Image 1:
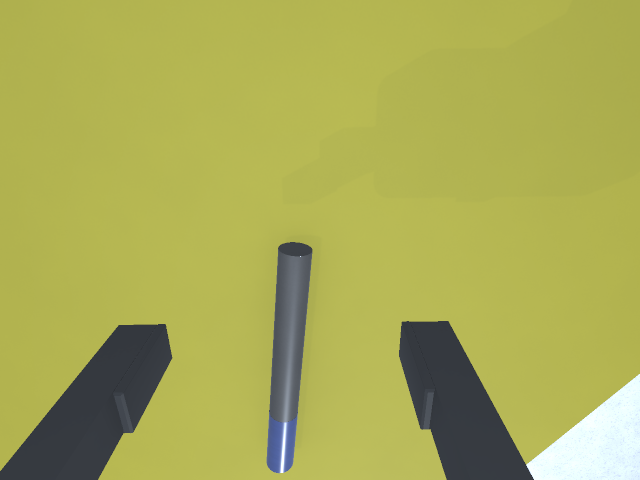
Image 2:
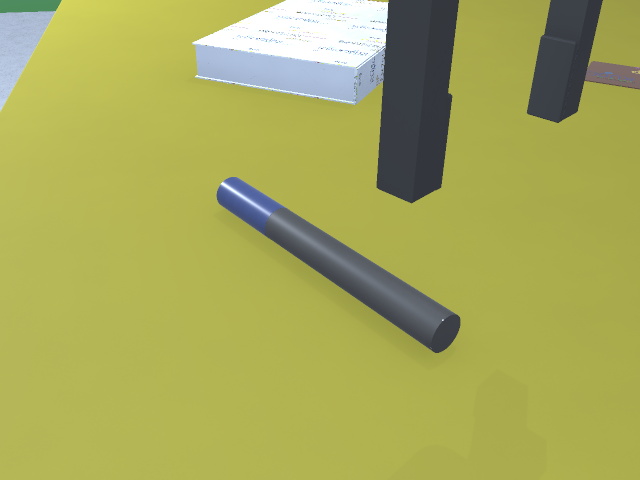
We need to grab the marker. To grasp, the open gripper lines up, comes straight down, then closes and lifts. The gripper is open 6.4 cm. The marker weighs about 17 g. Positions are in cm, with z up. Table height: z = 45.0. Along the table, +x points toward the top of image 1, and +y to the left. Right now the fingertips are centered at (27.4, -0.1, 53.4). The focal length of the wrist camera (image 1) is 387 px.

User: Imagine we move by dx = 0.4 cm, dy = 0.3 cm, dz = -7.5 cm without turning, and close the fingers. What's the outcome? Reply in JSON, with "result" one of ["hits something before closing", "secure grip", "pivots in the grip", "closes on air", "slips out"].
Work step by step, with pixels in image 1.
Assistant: Open fingertips: (221, 231) and (362, 229)
Their height above the table: 0.9 cm
Way in: clear.
Between the pads: nothing. They close 0.3 cm to the side of it.
Answer: {"result": "closes on air"}

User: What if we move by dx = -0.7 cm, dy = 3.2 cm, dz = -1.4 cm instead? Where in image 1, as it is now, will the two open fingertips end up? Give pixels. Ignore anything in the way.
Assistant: (89, 331) and (290, 329)

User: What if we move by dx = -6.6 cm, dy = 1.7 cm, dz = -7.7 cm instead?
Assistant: (207, 352) and (328, 351)

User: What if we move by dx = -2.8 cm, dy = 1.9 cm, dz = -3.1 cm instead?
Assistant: (159, 351) and (328, 349)

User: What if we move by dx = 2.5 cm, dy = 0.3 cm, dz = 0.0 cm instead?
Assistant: (143, 259) and (395, 256)

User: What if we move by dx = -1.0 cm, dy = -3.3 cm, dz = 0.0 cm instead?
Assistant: (288, 370) and (510, 367)

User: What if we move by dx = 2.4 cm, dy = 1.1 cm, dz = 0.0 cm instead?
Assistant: (111, 262) and (363, 260)

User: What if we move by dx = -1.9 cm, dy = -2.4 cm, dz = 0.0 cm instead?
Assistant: (259, 393) and (474, 390)
